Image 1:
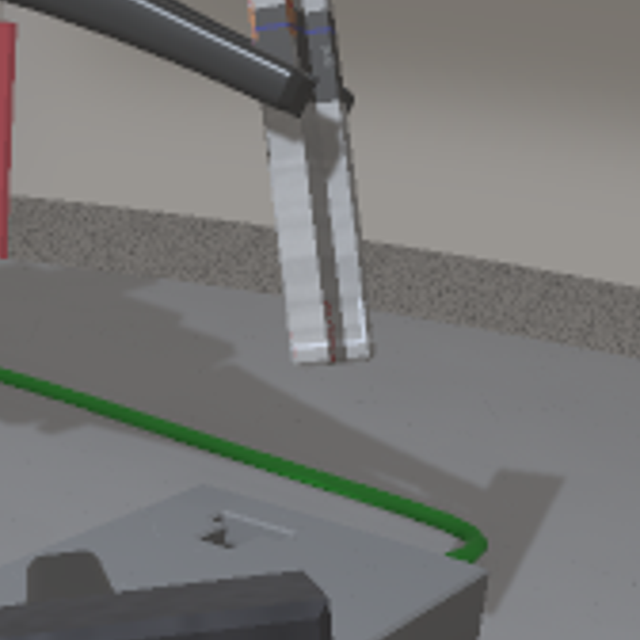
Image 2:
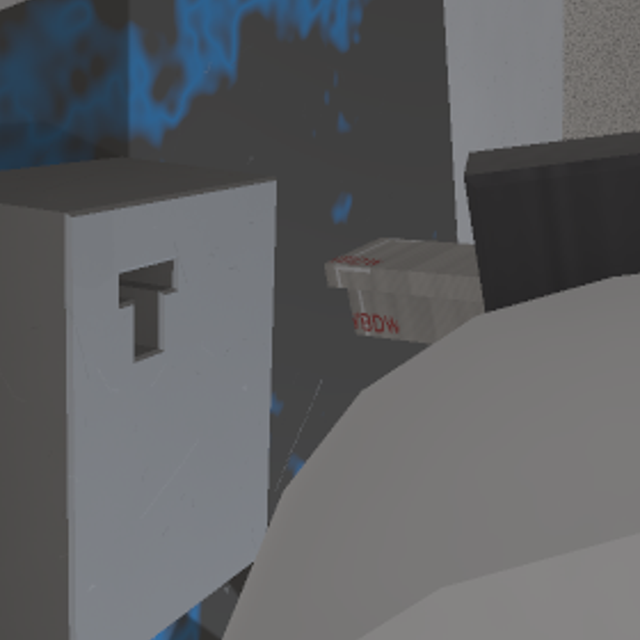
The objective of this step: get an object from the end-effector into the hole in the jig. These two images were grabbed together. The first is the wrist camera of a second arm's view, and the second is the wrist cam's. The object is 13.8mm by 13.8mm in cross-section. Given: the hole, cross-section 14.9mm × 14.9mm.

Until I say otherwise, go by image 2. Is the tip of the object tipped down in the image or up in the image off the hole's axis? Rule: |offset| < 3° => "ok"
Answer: ok
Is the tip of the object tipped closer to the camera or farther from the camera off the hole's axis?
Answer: Farther
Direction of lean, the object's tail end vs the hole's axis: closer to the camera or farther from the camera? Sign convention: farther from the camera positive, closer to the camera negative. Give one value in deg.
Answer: -18
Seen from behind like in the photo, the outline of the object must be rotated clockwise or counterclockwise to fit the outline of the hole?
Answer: clockwise
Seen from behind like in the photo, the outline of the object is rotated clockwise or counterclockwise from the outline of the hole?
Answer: counterclockwise
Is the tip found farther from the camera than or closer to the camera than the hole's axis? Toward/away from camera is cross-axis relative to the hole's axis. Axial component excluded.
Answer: Farther
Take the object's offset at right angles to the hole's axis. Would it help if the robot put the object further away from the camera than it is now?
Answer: No
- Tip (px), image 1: [325, 365]
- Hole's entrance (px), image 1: [235, 531]
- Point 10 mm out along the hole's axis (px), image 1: [240, 478]
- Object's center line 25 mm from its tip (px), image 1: [308, 220]
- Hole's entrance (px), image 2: [149, 310]
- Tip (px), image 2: [356, 289]
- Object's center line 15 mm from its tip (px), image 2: [425, 296]
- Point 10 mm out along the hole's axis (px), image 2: [203, 318]
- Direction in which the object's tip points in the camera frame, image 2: [-0.85, -0.08, 0.52]
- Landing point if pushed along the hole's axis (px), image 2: [188, 264]
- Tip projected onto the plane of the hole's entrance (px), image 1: [306, 539]
